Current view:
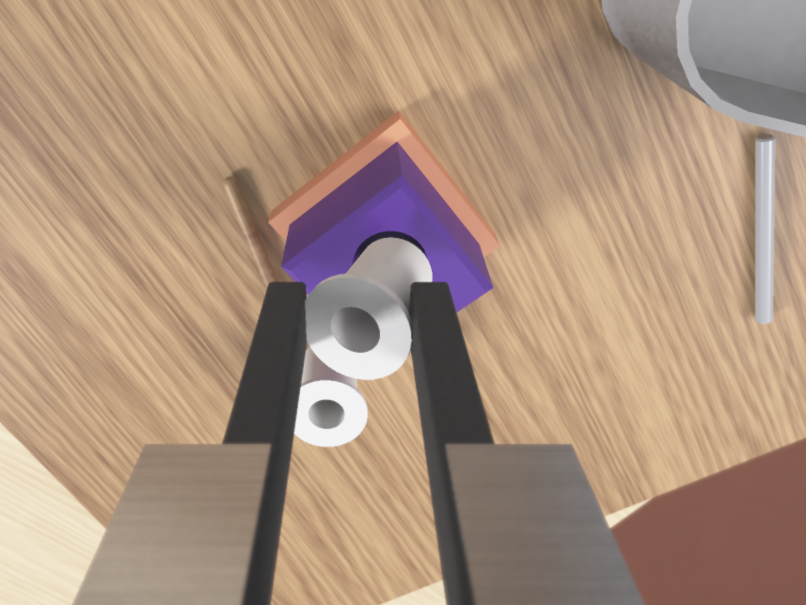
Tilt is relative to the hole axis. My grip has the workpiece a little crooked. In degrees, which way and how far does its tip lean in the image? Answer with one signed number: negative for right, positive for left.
-20°

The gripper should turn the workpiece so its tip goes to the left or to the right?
So the tip goes to the left.

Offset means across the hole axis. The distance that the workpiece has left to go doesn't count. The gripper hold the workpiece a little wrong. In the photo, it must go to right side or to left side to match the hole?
Left side

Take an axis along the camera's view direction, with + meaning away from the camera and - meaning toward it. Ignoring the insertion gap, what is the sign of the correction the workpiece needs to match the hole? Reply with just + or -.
+

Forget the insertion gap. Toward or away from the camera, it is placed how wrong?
Too much toward the camera

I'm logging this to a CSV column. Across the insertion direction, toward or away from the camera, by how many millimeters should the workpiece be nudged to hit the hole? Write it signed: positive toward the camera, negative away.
-4.2
